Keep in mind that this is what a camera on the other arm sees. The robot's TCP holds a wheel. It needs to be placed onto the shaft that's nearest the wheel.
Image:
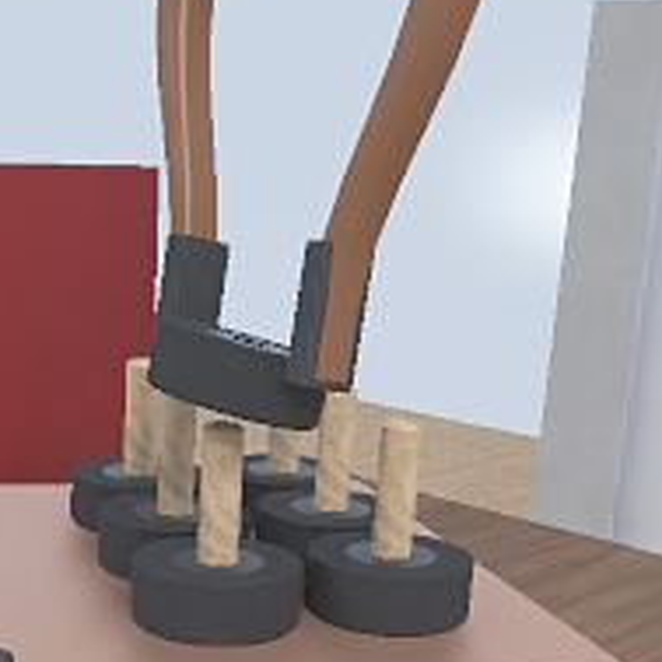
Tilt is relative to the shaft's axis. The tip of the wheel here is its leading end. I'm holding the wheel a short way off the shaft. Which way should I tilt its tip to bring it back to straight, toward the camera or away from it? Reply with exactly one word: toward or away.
away

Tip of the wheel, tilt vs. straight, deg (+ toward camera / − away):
3°

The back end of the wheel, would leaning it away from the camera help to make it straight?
No

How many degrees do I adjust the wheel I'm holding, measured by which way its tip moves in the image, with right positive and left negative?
13°

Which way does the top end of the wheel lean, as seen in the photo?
Right

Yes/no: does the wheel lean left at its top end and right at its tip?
no

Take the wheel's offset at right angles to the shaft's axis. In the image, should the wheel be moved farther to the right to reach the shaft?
No

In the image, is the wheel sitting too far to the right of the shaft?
Yes
